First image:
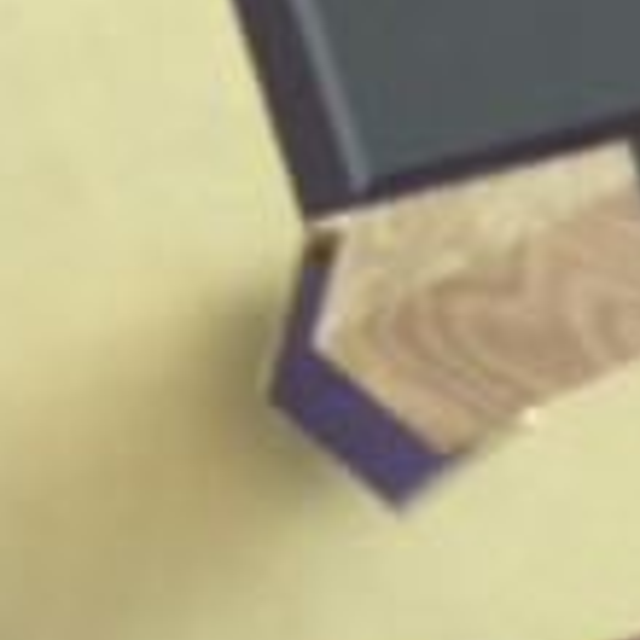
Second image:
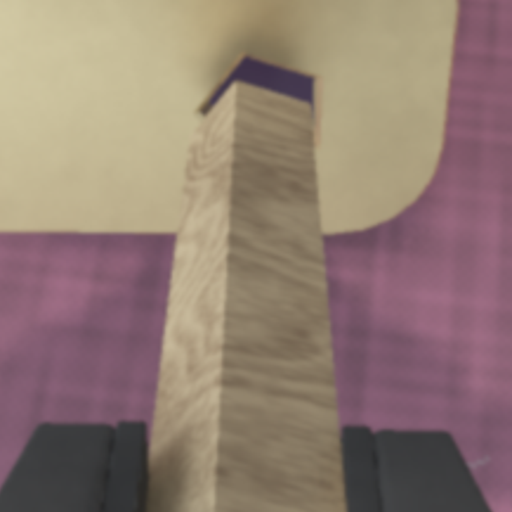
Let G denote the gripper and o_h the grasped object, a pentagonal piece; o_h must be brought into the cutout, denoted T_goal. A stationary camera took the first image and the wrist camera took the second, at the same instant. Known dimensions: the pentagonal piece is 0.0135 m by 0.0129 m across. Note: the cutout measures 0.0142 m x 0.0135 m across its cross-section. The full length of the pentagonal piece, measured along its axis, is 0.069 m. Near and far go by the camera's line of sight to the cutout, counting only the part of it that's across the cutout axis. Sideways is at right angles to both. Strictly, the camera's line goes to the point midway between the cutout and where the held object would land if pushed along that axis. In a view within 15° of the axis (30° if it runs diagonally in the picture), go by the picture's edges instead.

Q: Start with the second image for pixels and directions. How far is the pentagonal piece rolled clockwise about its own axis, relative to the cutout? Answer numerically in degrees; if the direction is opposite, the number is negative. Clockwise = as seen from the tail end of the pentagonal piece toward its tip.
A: +0.7
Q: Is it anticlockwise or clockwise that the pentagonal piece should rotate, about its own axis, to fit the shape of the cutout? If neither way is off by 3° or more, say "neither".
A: neither
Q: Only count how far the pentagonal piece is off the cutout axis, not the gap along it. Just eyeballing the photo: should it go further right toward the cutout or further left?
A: It should go further right.
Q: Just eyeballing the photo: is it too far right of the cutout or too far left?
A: It's too far left.
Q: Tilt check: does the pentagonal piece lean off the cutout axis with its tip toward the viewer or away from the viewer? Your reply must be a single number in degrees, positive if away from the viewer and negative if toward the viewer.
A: 0.0
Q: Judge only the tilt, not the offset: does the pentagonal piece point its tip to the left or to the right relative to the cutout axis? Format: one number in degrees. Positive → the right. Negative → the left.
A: +0.5
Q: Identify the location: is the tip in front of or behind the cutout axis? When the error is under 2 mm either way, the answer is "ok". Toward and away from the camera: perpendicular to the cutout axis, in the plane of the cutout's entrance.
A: ok
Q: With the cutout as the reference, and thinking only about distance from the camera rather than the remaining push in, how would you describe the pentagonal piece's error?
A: Closer to the camera than the target
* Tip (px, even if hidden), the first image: [432, 314]
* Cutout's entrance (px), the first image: [396, 361]
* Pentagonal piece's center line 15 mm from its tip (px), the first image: [566, 246]
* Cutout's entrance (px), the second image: [263, 114]
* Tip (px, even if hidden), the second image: [255, 134]
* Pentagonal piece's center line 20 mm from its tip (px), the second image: [254, 241]
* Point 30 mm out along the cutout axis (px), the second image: [267, 273]
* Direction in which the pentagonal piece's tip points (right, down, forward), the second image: [0.01, -0.48, 0.88]
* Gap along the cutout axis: 6.8 mm
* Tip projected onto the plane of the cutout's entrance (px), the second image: [255, 105]
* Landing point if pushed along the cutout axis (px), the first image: [372, 344]
